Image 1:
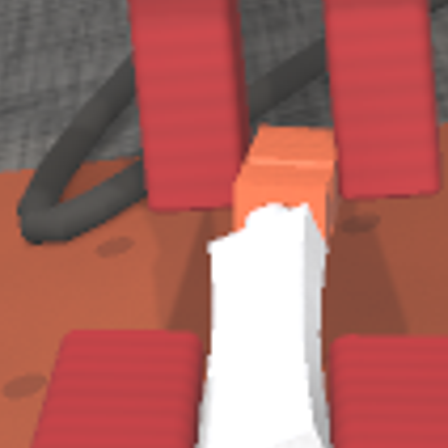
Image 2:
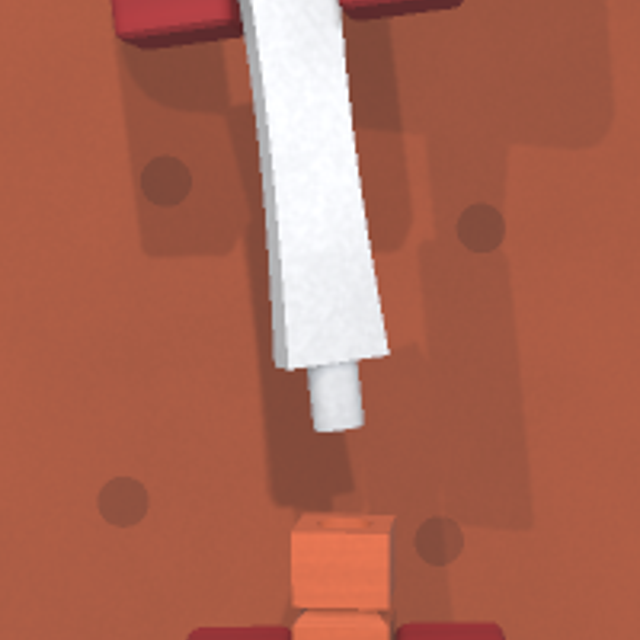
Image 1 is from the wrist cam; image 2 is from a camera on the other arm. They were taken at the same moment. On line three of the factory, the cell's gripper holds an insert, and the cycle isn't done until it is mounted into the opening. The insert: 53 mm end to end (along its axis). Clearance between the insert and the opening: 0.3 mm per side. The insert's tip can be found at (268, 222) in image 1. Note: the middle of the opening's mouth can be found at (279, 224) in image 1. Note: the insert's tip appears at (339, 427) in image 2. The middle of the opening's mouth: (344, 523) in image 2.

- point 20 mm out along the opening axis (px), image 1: (255, 294)
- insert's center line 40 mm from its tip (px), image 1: (264, 401)
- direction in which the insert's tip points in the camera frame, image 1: [0.00, -0.26, 0.97]
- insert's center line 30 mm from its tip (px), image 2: (301, 103)
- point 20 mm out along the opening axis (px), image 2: (342, 318)
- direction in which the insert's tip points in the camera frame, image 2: [0.12, 0.98, 0.13]
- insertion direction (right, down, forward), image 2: [0.01, 0.99, 0.16]
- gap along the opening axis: 10 mm
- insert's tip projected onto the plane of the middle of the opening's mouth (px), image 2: (340, 532)
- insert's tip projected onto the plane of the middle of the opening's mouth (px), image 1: (280, 190)
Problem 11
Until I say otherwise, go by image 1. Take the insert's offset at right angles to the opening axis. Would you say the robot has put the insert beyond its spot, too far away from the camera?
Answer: No
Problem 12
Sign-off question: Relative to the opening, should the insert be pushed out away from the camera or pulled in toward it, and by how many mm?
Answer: Out away from the camera, 3 mm
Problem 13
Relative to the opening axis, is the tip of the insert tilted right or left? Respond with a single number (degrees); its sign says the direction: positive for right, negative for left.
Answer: -6
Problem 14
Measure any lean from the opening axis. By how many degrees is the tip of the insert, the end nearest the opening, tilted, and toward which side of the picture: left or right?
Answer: 6° to the left
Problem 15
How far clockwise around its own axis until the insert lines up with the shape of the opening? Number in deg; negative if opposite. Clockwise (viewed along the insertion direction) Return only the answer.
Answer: 25
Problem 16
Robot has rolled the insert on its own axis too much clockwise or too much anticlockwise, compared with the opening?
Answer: anticlockwise
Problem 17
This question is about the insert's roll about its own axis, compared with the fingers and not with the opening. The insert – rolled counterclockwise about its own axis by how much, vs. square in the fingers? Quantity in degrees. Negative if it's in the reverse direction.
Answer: 25
